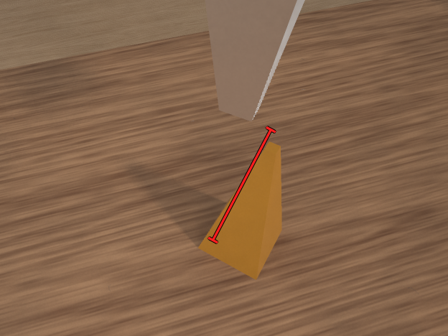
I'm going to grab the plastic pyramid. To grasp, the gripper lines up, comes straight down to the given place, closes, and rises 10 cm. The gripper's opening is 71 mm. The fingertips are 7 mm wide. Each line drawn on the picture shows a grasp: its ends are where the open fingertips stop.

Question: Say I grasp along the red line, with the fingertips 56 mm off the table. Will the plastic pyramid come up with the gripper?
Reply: Yes.
